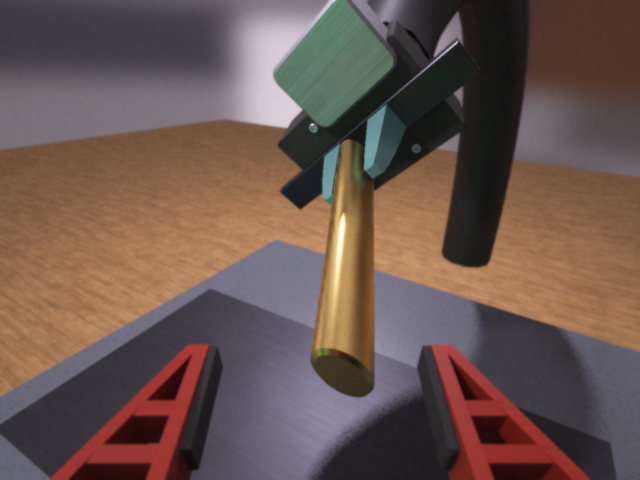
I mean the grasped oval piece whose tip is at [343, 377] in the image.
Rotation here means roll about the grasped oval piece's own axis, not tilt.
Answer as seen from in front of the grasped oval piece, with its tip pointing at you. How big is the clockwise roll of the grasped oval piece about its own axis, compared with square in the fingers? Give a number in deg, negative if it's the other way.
17
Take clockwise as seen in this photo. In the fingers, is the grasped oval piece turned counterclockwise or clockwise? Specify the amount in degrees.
clockwise, 17°
